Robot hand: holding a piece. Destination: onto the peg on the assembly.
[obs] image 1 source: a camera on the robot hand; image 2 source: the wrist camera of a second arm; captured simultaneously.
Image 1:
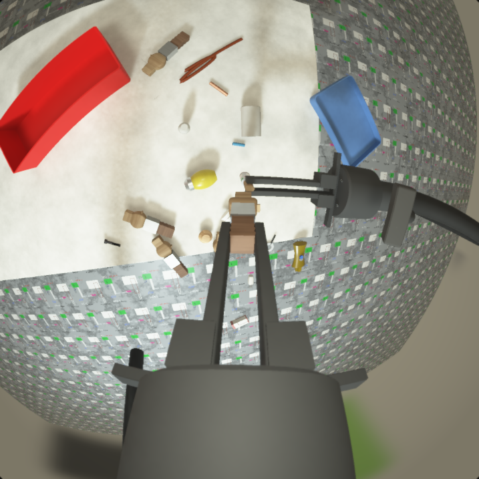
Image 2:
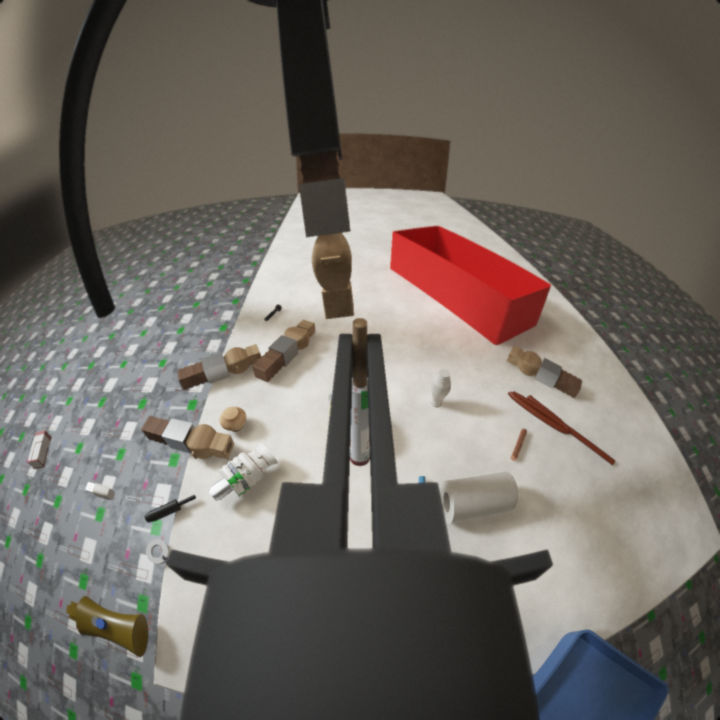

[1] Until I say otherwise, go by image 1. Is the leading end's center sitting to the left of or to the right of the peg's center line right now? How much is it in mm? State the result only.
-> 7.5 mm left
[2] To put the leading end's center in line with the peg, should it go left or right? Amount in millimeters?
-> 7.5 mm right
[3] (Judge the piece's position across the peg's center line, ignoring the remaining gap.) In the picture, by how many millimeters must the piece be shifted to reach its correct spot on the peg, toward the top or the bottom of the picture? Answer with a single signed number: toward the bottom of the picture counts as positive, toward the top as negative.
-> -10.1 mm
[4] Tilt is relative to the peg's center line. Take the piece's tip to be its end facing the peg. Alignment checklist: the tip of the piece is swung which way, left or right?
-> right
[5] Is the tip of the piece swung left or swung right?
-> It's swung right.
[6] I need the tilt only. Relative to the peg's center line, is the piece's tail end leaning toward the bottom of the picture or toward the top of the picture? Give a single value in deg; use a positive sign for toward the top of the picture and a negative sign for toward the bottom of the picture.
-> -6
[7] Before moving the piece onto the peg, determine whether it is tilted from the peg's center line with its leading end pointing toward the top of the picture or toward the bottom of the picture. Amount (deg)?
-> 6 degrees up
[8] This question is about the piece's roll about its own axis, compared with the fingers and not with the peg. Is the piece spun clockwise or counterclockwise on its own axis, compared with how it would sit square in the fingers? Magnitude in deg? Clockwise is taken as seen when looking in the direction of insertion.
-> 0 degrees
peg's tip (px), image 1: (249, 188)
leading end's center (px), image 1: (243, 197)
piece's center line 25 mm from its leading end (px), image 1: (243, 205)
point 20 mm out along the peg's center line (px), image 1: (251, 192)
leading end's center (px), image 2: (340, 312)
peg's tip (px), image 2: (360, 321)
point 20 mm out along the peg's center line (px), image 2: (360, 282)
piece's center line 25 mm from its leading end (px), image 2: (334, 265)
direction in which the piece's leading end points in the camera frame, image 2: [0.11, 0.89, 0.44]
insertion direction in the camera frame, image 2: [0.00, 0.87, 0.49]
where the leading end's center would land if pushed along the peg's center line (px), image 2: (340, 316)
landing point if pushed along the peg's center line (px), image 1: (243, 197)
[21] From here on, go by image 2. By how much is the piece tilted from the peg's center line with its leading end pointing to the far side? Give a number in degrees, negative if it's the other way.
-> -3
